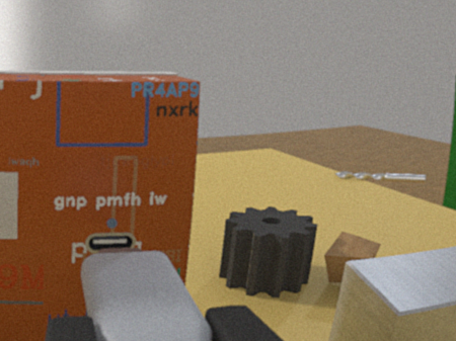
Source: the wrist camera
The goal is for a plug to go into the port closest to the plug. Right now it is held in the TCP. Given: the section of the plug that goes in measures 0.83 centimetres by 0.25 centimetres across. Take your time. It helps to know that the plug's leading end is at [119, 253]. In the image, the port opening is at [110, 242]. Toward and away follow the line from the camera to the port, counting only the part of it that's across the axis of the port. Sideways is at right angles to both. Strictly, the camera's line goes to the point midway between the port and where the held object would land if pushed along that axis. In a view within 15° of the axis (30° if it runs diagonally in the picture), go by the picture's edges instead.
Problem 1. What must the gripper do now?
Move the plug 0.8 mm to the left and 1.5 mm further from the camera. Then push it straight in.
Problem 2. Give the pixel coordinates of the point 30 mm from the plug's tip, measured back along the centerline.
[151, 339]
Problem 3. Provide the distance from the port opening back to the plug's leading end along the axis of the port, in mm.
9.6 mm
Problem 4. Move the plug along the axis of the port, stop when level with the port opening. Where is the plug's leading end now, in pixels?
[111, 235]
